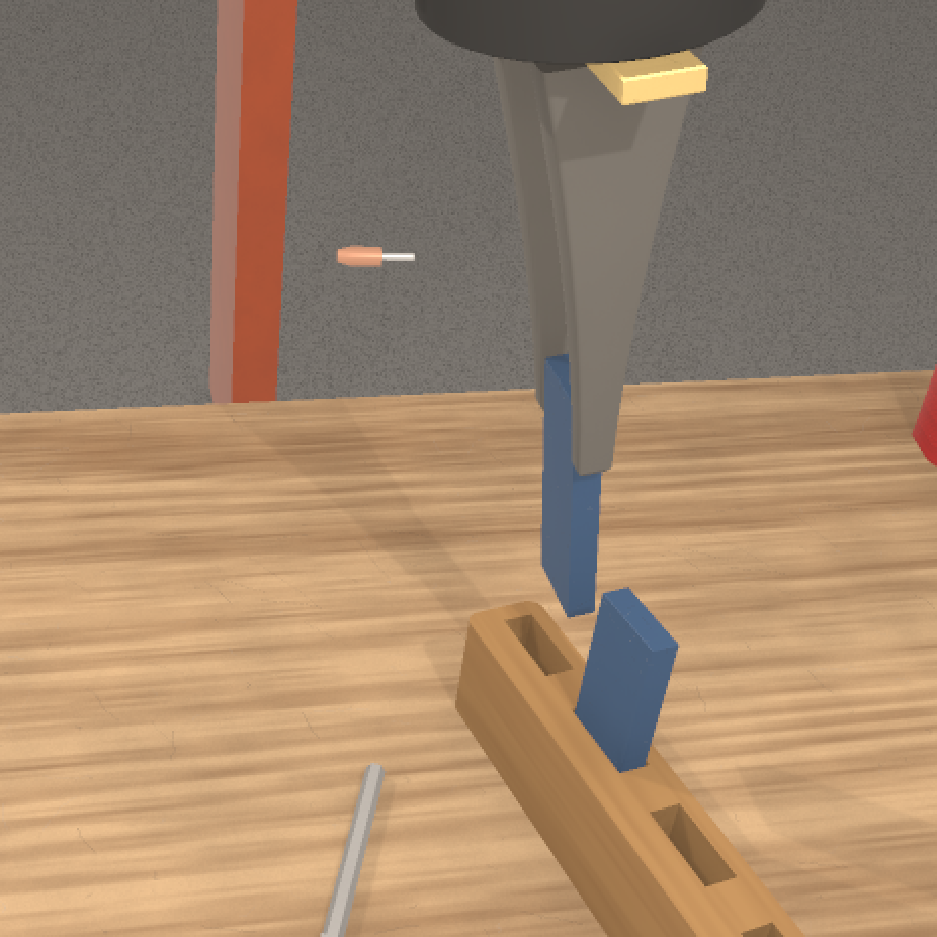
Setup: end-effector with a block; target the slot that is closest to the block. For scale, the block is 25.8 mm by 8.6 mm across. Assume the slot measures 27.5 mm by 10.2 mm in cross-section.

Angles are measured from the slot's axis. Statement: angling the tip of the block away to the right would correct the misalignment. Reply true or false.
false
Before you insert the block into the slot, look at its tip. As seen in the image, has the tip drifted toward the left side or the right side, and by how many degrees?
The right side, 7.3 degrees
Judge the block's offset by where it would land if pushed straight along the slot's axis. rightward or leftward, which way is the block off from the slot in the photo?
rightward
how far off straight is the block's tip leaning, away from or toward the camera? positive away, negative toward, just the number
+5.3°
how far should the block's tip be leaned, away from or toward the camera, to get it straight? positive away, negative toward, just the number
-5.3°
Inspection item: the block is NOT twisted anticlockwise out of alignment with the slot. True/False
True
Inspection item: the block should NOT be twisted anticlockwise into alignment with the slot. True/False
False
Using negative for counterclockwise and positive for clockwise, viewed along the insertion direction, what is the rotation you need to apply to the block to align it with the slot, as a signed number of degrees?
-11.2°
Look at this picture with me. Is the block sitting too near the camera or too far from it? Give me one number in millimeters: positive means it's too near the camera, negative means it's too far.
-4.1 mm
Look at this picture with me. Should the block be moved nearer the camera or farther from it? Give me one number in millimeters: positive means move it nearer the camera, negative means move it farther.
+4.1 mm
